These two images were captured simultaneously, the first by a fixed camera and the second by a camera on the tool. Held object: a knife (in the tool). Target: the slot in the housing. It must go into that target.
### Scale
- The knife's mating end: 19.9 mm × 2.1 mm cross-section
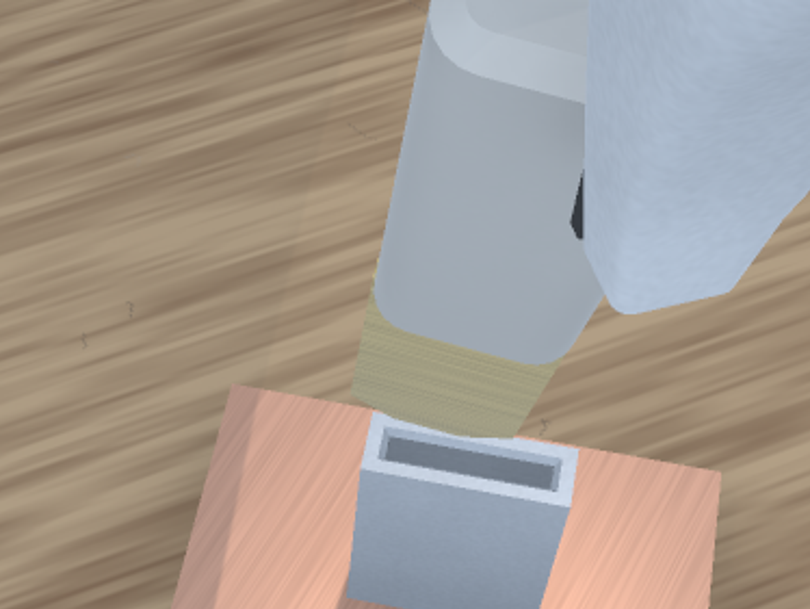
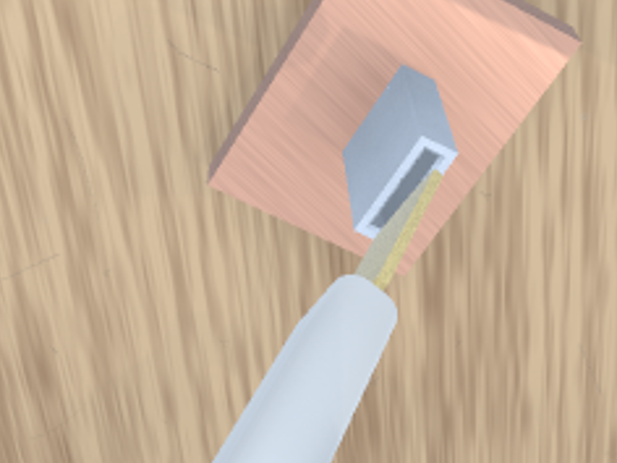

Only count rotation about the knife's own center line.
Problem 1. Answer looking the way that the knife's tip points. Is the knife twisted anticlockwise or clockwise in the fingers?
Clockwise
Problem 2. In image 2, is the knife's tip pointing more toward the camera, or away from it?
Away
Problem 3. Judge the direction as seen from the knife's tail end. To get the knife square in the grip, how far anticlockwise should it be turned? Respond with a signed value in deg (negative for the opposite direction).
33
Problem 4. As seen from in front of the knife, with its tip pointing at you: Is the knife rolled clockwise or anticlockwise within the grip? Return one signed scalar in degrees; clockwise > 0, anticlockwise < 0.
-33
